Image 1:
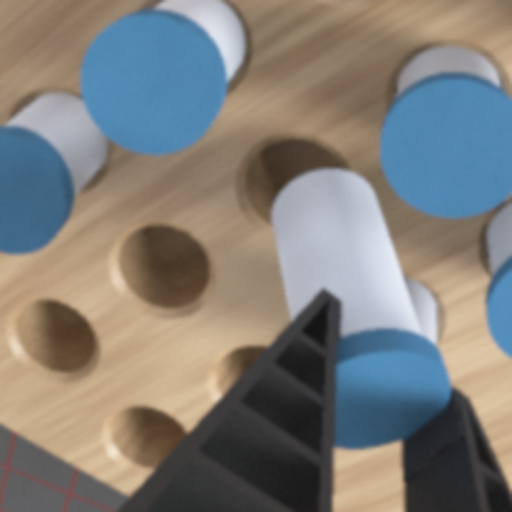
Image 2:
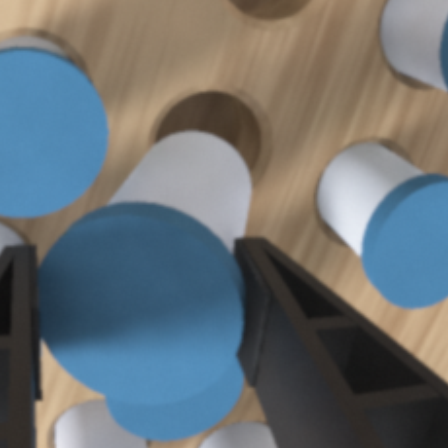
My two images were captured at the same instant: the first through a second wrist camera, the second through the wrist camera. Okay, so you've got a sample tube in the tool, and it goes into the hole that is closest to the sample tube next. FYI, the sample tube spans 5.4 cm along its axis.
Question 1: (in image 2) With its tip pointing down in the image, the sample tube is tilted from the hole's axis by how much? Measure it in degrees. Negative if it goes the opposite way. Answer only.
1

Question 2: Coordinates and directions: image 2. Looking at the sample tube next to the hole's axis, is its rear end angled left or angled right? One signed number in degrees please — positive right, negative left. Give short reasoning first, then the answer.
Tip at (194, 186)
50 mm back along its center line: (140, 303)
If it were straight, that would be at (276, 315)
The difference has a component of 131.8 px left
At about 7.35 px/mm, that's 131.8 / 7.35 = 17.9 mm
Its rear end leans asin(17.9 / 50) = 21° that way, so its tip points right
Answer: -21

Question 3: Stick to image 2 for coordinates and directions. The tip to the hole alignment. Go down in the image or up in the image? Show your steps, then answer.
Tip at (194, 186), hole at (211, 147)
Gap along the axis ≈ 9.8 mm
Pushed straight in, it lands at (184, 170)
Its miss has a component of 22.2 px down in the image
Scale that way ≈ 4.49 px/mm
Offset = 22.2 / 4.49 = 4.9 mm
Answer: up
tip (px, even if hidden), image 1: (323, 208)
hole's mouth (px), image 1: (295, 190)
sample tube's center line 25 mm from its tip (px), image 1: (344, 288)
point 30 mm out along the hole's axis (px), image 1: (274, 251)
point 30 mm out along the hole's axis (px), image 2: (254, 198)
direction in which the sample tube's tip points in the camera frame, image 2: [0.27, -0.32, 0.91]
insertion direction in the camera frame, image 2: [-0.09, -0.36, 0.93]
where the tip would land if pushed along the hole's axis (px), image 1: (328, 190)

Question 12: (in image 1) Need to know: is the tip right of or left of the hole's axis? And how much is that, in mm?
7.3 mm right
